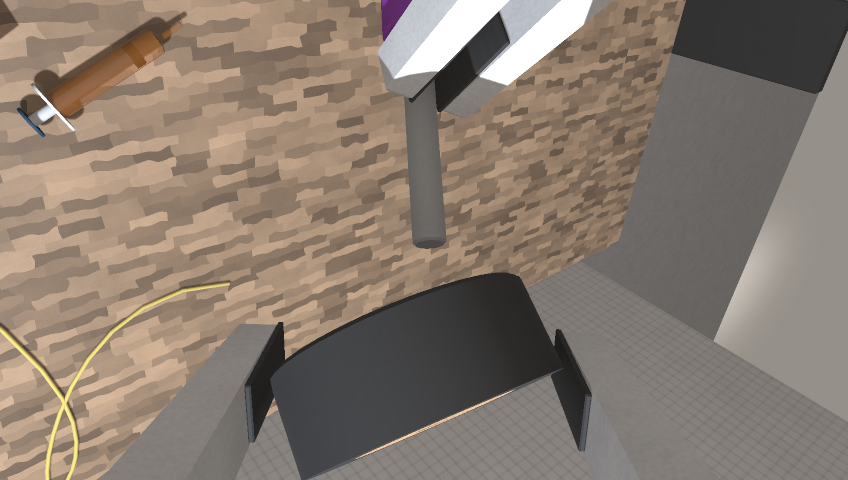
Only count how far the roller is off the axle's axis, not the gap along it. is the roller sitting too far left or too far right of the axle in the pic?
too far left

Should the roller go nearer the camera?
No

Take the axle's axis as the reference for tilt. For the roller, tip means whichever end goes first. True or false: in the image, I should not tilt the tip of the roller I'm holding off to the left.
True

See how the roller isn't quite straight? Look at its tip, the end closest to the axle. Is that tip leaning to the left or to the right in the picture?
Left

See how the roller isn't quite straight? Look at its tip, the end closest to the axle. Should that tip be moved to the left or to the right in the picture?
Right
